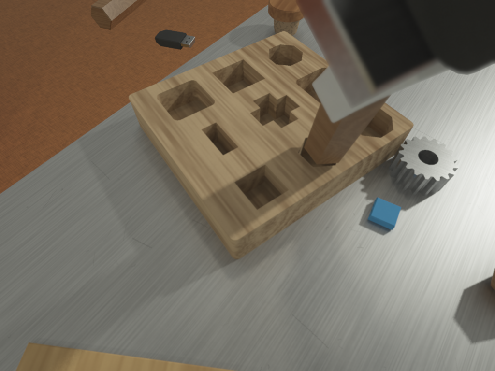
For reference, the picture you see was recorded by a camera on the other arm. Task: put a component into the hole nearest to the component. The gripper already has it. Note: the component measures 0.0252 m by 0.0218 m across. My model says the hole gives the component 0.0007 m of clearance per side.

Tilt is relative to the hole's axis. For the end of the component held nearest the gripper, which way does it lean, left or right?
right
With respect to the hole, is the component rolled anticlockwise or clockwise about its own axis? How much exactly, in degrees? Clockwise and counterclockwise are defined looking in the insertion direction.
2° clockwise
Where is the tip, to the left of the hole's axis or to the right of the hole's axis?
right
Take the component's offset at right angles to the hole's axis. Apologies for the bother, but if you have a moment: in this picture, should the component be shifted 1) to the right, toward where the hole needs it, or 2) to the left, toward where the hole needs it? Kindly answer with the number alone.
2
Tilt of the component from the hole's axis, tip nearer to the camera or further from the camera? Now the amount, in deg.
19° further
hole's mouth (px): (319, 151)
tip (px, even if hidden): (325, 146)
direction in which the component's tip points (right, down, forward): [0.04, 0.25, 0.97]
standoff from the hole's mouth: 5.1 mm
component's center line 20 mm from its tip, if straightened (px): (332, 122)
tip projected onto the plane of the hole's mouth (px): (323, 152)
